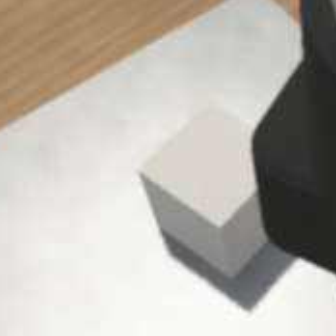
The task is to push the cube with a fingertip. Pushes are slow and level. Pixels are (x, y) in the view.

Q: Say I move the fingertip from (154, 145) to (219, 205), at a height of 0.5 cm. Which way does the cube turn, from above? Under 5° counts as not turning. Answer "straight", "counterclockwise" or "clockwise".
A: straight
